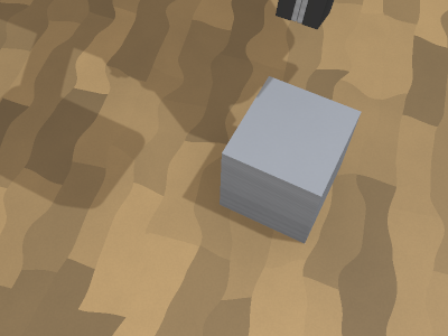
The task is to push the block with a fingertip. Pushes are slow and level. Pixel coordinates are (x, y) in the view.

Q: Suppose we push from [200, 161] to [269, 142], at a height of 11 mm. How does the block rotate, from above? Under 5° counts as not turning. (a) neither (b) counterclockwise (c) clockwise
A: c
